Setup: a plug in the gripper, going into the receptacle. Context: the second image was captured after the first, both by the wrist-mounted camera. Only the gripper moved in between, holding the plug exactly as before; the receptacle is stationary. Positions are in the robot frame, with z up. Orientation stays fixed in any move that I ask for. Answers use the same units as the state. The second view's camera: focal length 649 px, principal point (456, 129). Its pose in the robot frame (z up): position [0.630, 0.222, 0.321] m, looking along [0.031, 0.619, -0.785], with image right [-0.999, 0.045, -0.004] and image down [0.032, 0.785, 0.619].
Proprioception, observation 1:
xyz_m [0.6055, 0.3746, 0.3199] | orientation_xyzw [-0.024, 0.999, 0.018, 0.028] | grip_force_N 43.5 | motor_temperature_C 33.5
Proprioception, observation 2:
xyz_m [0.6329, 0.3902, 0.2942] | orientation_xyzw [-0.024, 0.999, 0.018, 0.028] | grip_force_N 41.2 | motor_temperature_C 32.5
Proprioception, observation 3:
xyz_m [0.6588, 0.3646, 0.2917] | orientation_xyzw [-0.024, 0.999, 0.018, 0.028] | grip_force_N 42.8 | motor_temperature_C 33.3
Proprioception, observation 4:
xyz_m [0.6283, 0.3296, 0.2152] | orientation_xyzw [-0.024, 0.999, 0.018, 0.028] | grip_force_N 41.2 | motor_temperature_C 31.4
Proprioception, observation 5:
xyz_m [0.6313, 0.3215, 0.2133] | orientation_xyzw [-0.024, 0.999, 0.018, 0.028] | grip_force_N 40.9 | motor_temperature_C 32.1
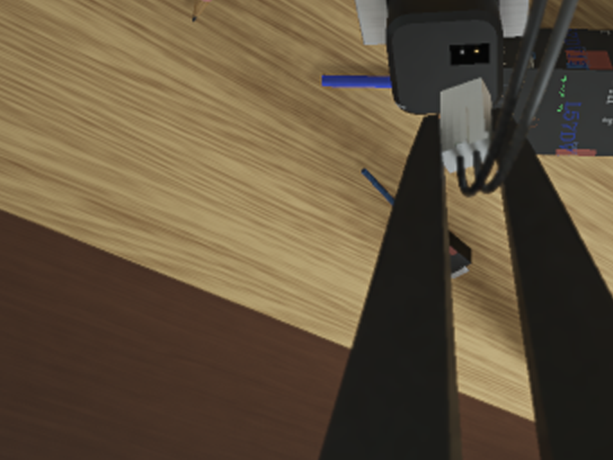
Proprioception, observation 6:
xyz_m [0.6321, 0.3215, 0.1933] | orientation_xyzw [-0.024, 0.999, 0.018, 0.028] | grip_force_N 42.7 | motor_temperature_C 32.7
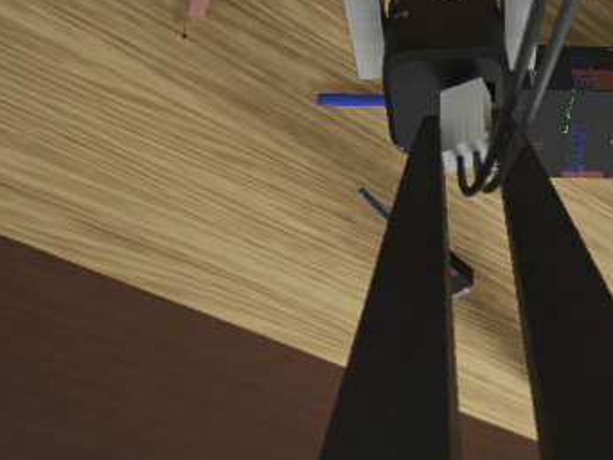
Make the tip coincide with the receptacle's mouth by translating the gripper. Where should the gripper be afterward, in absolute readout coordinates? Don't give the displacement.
[0.6300, 0.3237, 0.1906]

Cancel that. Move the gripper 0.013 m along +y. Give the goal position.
[0.6321, 0.3345, 0.1933]
